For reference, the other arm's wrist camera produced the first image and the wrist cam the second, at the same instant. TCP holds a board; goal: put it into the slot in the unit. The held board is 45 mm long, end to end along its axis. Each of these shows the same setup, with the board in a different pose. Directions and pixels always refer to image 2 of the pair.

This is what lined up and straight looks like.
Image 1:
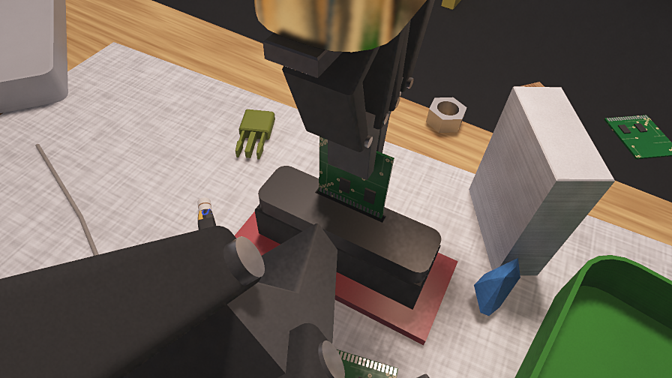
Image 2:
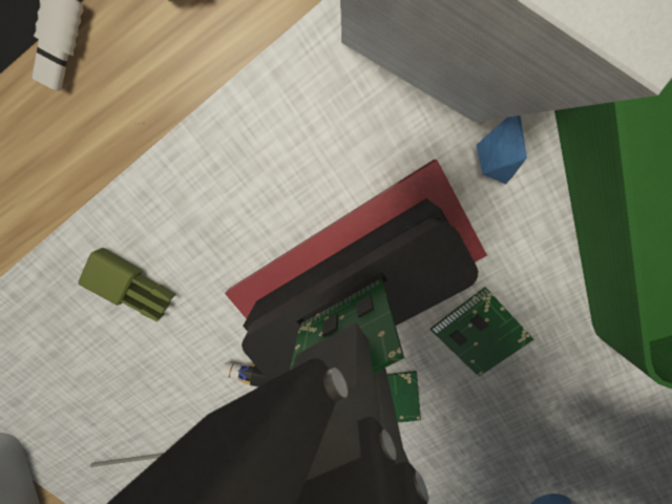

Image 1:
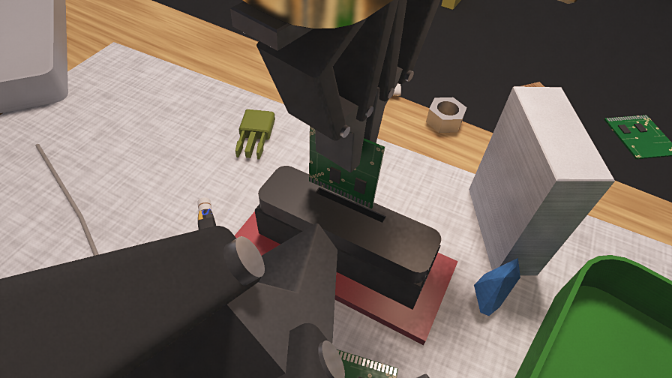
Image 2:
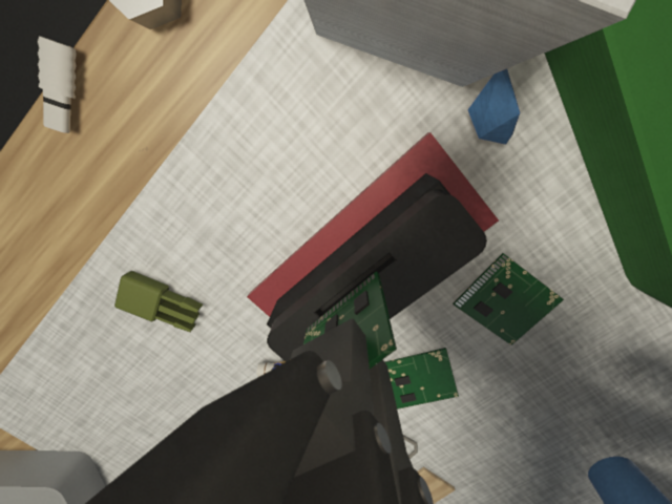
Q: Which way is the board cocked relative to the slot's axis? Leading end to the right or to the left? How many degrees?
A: left, 1 degree
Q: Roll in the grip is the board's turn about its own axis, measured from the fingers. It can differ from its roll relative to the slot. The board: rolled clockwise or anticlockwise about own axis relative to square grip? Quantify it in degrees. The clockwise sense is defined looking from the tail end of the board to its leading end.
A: anticlockwise, 11 degrees
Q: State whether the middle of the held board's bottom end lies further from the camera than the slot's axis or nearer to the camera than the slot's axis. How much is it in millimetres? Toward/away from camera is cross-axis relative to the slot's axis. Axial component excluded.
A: further, 4 mm
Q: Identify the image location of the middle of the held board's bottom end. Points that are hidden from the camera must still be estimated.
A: (341, 302)

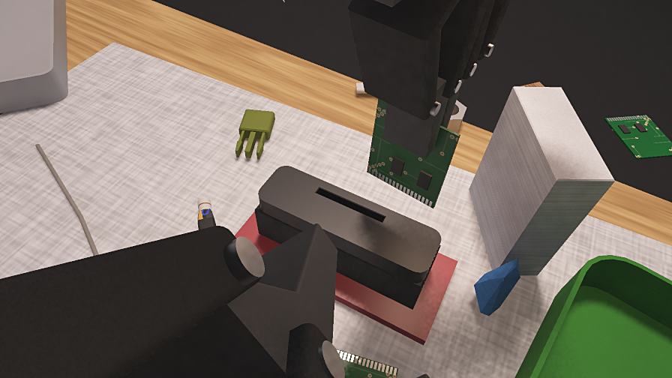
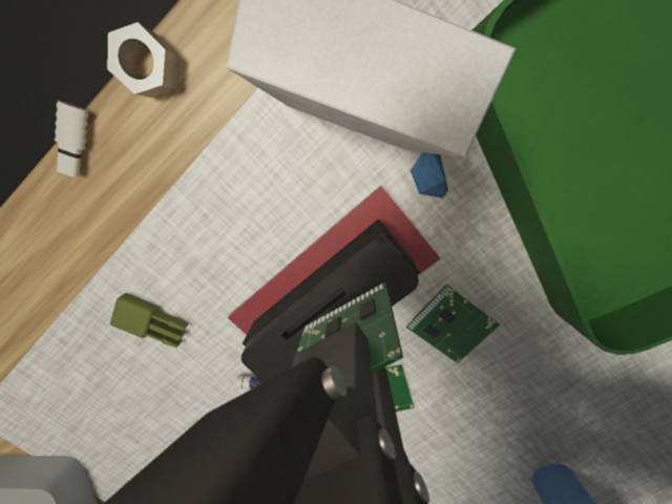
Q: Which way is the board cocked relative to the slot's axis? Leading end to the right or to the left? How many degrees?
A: right, 2 degrees
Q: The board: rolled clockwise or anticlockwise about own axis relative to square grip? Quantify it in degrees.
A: 0 degrees
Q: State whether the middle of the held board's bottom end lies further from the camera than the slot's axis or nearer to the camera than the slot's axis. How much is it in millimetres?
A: nearer, 20 mm
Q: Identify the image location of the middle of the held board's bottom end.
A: (344, 306)

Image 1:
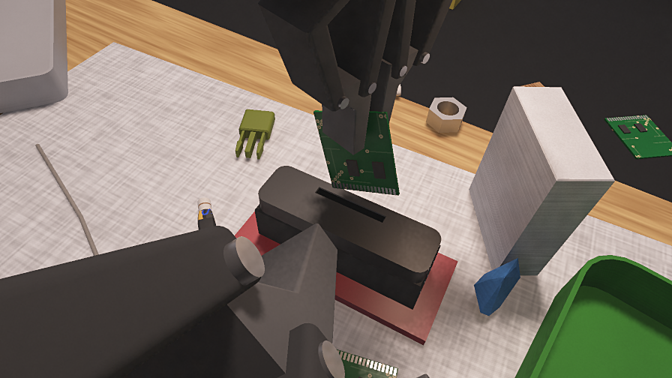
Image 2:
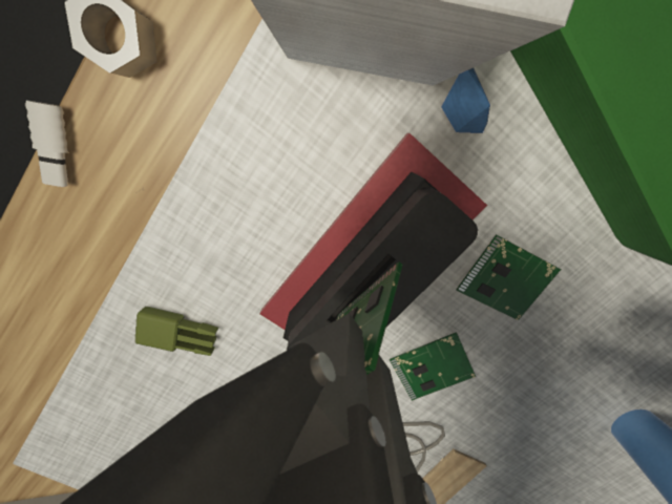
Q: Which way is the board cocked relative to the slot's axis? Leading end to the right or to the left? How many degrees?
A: right, 21 degrees
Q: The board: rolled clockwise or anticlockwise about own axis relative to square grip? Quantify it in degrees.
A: anticlockwise, 20 degrees
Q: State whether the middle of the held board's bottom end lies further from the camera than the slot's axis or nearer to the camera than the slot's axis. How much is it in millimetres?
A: nearer, 6 mm
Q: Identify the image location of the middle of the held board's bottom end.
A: (368, 291)
